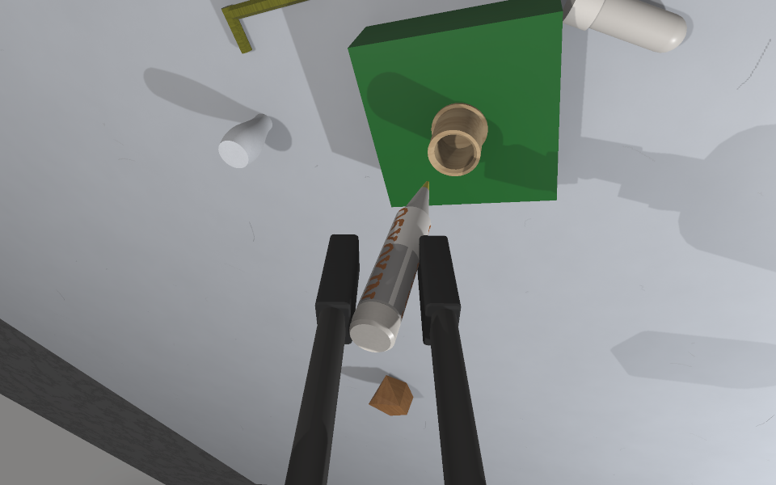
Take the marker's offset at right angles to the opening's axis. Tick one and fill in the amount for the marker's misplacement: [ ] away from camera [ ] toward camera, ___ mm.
Toward camera, 5.4 mm
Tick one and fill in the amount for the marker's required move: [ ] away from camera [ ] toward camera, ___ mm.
Away from camera, 5.4 mm
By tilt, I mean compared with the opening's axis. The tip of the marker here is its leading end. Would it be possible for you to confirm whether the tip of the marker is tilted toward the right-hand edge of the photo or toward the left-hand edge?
It is tilted toward the right-hand edge.
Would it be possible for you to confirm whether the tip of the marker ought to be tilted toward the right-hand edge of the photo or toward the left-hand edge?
It ought to be tilted toward the left-hand edge.
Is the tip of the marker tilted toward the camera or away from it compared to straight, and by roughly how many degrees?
Away from the camera, 3.8°
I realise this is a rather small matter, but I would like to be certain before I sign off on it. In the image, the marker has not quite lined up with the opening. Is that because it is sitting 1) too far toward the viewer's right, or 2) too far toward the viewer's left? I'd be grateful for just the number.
2
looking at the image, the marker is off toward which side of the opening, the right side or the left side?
the left side
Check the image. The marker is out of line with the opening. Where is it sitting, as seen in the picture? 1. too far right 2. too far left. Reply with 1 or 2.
2
